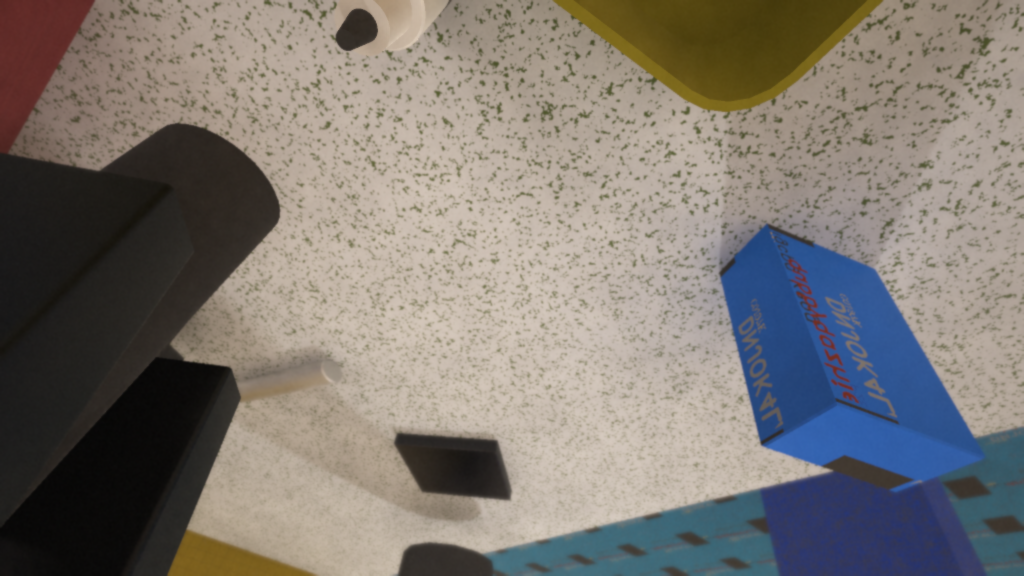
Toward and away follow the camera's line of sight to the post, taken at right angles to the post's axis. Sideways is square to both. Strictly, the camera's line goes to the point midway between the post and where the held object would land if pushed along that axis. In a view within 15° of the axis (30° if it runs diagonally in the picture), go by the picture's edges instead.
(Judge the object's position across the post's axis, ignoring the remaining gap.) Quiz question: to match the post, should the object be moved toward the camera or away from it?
Toward it

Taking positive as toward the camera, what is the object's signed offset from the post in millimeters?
-4.1 mm

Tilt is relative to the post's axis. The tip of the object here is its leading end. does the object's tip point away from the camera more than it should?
no

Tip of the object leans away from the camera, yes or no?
No

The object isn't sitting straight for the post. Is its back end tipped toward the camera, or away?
Away

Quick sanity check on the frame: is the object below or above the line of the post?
Below

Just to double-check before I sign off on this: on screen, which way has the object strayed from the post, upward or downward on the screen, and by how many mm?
Downward, 3.2 mm

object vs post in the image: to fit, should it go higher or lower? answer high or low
high
